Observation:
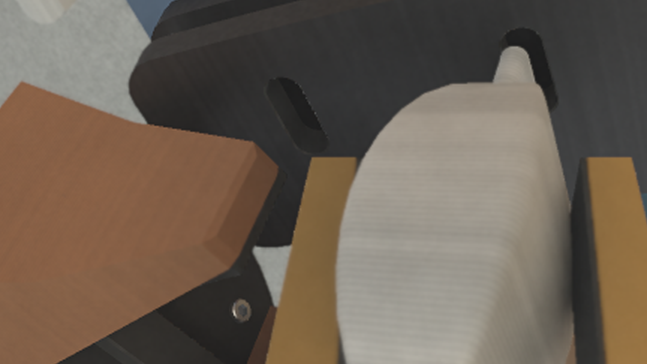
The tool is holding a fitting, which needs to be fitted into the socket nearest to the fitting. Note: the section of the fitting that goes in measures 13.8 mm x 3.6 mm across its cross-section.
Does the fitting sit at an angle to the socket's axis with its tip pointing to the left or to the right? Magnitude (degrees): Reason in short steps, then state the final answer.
Tip at [523, 82]
30 mm back along its center line: [474, 259]
If it were straight, that would be at [525, 256]
The difference has a component of 52.4 px to the left
At about 8.8 px/mm, that's 52.4 / 8.8 = 6.0 mm
Its back end leans asin(6.0 / 30) = 12° that way, so its tip points to the right
Final answer: right, 12 degrees
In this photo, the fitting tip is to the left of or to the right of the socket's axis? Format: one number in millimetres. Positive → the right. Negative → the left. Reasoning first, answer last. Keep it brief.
Tip at [523, 82], socket at [529, 74]
Gap along the axis ≈ 0.5 mm
Pushed straight in, it lands at [523, 80]
Its miss has a component of 6.9 px to the left
Scale that way ≈ 7.22 px/mm
Offset = 6.9 / 7.22 = 1.0 mm
Final answer: -1.0
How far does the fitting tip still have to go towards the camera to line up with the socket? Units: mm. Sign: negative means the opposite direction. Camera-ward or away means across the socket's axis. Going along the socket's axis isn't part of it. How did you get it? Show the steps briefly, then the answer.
Tip at [523, 82], socket at [529, 74]
Gap along the axis ≈ 0.5 mm
Pushed straight in, it lands at [523, 80]
Its miss has a component of 5.8 px further from the camera
Scale that way ≈ 5.52 px/mm
Offset = 5.8 / 5.52 = 1.1 mm
Final answer: +1.1
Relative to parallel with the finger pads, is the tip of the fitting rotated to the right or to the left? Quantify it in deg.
right, 13 degrees
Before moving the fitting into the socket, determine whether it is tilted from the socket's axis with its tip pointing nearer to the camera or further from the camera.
nearer
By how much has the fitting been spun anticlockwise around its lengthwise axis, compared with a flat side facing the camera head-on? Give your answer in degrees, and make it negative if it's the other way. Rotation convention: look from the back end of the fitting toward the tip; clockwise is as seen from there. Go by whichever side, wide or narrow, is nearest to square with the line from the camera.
+23
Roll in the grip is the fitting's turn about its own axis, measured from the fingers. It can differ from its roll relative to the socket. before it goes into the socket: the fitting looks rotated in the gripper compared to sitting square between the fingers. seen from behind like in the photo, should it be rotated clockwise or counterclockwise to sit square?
clockwise
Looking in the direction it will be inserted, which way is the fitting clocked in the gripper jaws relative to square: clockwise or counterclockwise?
Counterclockwise
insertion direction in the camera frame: [0.03, -0.72, 0.69]
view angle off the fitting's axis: 44 degrees
